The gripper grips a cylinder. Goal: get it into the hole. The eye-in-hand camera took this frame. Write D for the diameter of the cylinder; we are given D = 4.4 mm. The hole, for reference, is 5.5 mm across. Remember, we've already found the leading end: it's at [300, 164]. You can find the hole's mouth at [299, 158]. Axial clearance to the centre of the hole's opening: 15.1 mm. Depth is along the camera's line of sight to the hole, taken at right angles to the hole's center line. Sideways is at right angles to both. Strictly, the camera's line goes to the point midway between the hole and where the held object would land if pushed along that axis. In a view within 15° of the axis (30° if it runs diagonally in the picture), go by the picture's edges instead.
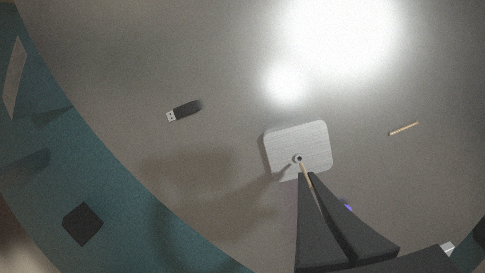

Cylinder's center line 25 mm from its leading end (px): [305, 174]
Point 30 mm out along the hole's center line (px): [304, 169]
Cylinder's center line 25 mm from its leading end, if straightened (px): [305, 174]
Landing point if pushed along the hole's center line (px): [298, 159]

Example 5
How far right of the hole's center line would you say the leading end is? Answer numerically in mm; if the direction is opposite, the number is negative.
-0.9

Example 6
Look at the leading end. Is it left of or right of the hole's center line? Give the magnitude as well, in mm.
0.9 mm left
